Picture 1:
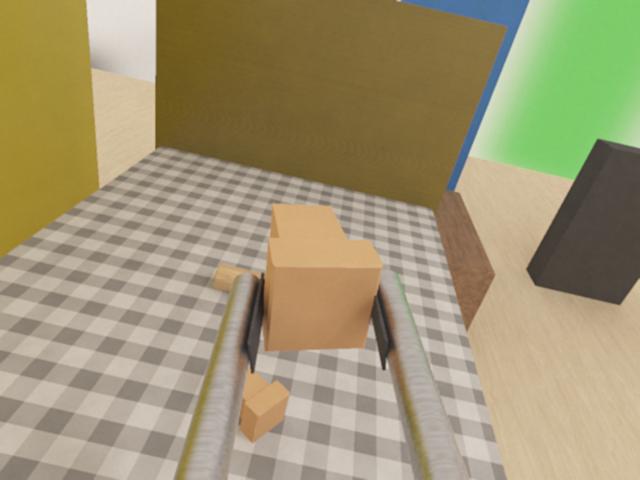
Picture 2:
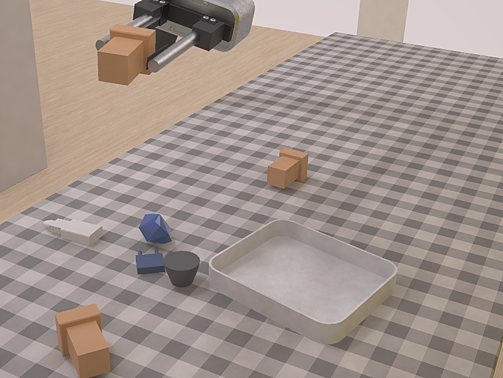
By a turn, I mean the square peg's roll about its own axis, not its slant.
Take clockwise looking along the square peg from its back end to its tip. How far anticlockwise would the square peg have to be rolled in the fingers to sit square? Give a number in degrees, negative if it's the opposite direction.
+8

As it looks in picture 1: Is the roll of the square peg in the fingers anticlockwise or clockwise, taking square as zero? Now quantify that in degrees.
Clockwise, 8°

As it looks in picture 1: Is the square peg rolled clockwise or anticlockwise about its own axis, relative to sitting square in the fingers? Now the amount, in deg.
Clockwise, 8°

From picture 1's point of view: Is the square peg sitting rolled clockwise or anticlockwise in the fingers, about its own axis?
Clockwise
